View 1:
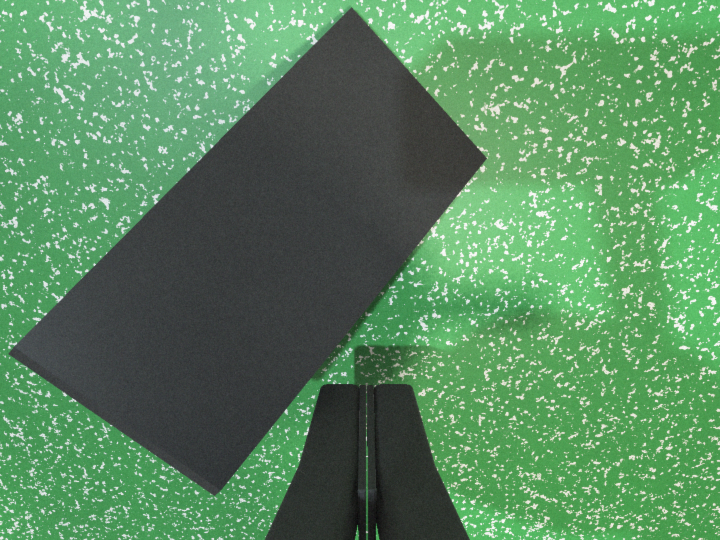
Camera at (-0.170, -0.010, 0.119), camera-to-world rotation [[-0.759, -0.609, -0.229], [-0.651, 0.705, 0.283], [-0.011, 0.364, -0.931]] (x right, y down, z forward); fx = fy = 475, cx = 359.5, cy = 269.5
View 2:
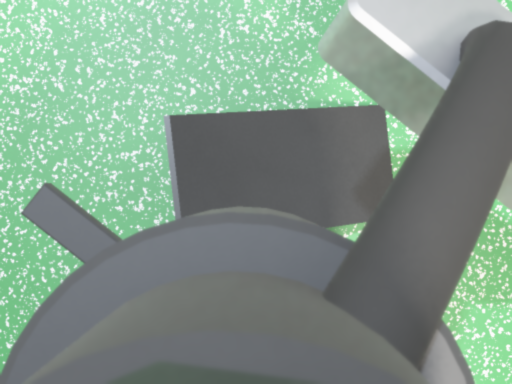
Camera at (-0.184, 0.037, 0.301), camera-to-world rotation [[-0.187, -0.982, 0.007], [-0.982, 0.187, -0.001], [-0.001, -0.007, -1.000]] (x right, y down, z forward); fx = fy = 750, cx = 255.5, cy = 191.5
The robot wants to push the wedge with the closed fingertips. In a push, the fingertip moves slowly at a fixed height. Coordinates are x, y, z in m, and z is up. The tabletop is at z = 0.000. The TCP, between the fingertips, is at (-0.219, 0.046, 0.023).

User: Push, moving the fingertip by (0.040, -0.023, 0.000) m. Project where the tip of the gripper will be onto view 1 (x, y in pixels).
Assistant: (296, 244)

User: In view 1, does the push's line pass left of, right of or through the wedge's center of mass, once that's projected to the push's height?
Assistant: Right of it

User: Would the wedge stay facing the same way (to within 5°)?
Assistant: No.

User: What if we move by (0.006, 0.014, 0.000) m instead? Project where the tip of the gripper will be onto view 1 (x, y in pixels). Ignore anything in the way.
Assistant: (310, 434)
